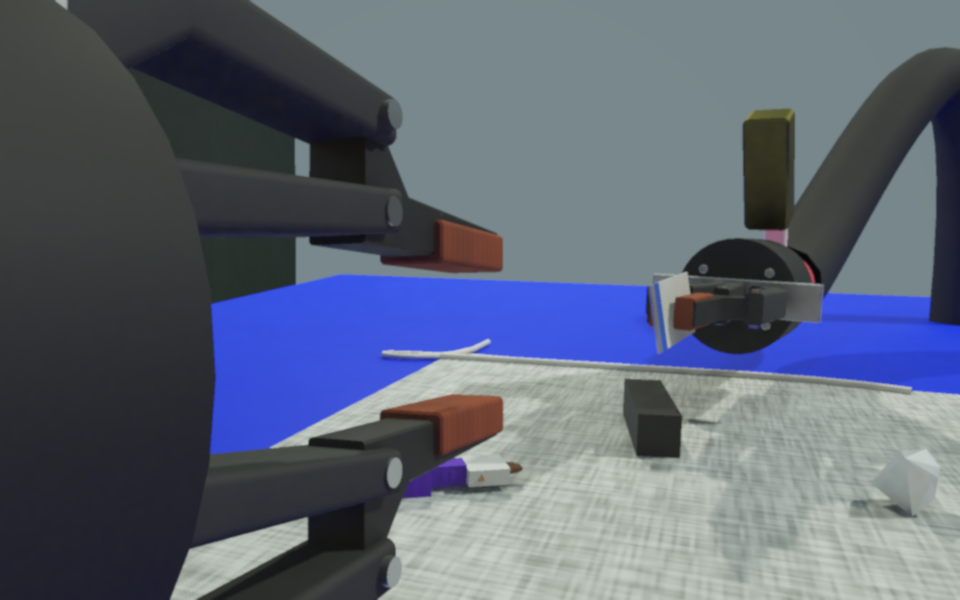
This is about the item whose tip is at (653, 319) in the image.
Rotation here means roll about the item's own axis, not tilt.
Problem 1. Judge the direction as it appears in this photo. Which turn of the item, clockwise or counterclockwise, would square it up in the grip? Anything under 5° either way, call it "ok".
clockwise
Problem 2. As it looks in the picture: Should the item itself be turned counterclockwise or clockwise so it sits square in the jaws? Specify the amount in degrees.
10° clockwise
